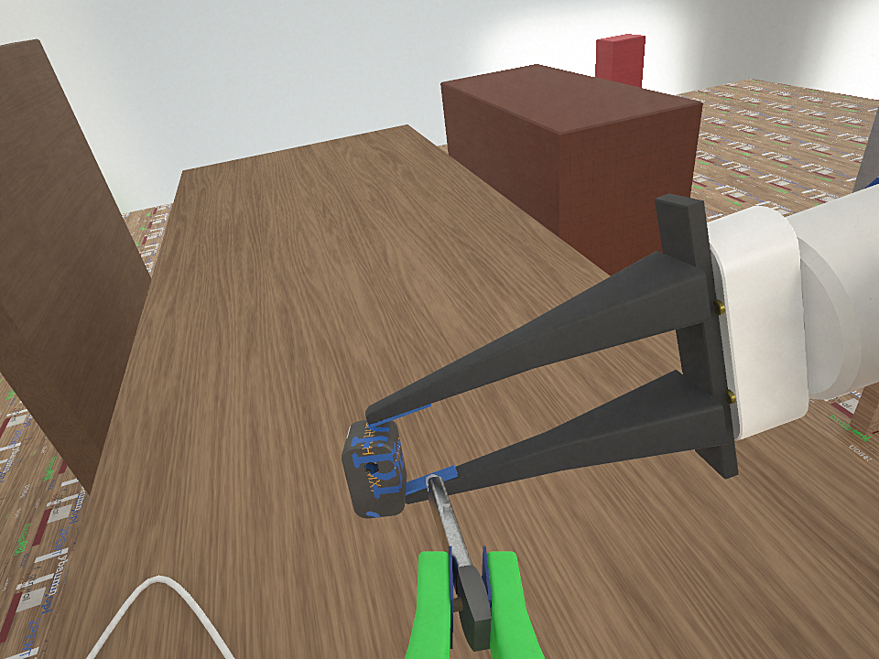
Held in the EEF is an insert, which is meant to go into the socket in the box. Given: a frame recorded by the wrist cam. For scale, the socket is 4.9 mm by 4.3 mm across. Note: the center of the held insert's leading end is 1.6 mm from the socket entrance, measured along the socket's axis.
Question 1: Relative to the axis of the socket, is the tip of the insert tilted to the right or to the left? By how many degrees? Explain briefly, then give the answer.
Tip at [432, 479]
50 mm back along its center line: [473, 607]
If it were straight, that would be at [430, 613]
The difference has a component of 42.3 px to the right
At about 4.31 px/mm, that's 42.3 / 4.31 = 9.8 mm
Its tail end leans asin(9.8 / 50) = 11° that way, so its tip points to the left
So: 11° left

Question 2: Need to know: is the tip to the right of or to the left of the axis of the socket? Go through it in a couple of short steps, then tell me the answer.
Tip at [432, 479], socket at [371, 468]
Gap along the axis ≈ 1.6 mm
Pushed straight in, it lands at [432, 476]
Its miss has a component of 61.3 px to the right
Scale that way ≈ 3.16 px/mm
Offset = 61.3 / 3.16 = 19.4 mm
So: right

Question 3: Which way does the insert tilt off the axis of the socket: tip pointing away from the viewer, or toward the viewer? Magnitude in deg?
2° away

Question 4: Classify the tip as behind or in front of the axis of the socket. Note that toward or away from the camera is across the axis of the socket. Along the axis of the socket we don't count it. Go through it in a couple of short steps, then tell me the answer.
Tip at [432, 479], socket at [371, 468]
Gap along the axis ≈ 1.6 mm
Pushed straight in, it lands at [432, 476]
Its miss has a component of 2.8 px away from the viewer
Scale that way ≈ 2.63 px/mm
Offset = 2.8 / 2.63 = 1.1 mm
So: behind

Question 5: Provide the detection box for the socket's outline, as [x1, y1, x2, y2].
[364, 462, 378, 474]

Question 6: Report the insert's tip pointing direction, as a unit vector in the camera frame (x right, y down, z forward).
[-0.20, -0.35, 0.92]

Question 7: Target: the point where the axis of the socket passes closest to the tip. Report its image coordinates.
[370, 471]
